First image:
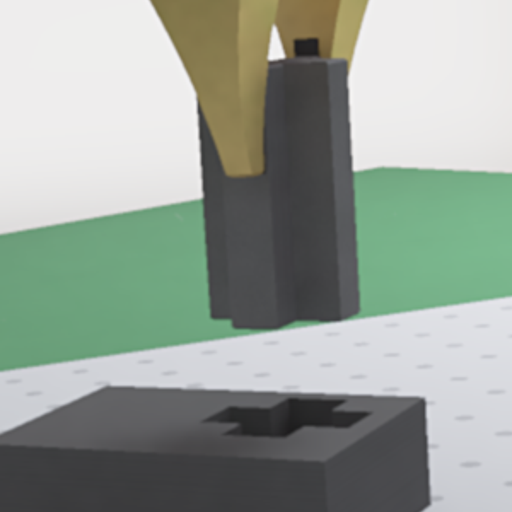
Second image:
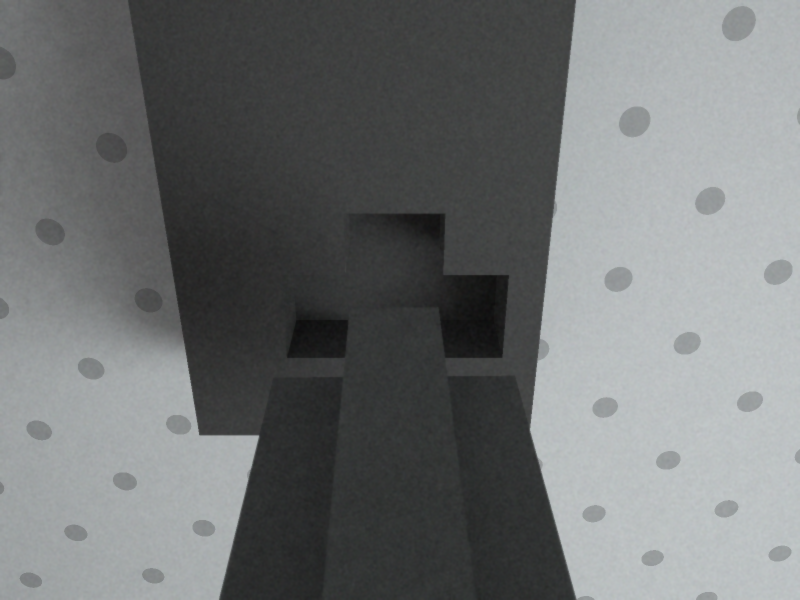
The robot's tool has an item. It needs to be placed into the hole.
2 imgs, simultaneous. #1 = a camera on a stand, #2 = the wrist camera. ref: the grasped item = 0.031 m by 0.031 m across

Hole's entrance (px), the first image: [286, 417]
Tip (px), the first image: [285, 317]
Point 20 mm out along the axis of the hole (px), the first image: [281, 327]
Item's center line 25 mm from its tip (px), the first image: [278, 202]
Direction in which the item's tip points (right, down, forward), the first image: [0.07, 0.98, 0.21]
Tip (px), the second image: [394, 407]
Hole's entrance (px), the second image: [394, 317]
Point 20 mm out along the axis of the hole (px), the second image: [393, 390]
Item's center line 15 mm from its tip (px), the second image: [395, 487]
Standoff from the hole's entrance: 2.23 cm
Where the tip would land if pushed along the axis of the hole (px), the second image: [395, 323]
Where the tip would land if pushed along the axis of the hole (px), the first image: [291, 417]
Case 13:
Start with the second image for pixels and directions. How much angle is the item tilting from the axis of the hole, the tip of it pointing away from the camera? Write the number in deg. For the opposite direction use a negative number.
0
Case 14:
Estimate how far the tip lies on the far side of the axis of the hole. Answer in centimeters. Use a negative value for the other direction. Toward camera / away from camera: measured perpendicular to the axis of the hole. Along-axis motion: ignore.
0.11
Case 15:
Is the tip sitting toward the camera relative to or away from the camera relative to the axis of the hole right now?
Away
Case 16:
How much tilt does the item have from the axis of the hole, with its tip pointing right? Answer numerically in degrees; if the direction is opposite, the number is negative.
-1
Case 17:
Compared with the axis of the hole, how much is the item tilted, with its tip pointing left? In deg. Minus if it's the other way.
1
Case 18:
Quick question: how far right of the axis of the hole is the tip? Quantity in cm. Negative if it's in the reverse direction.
0.01
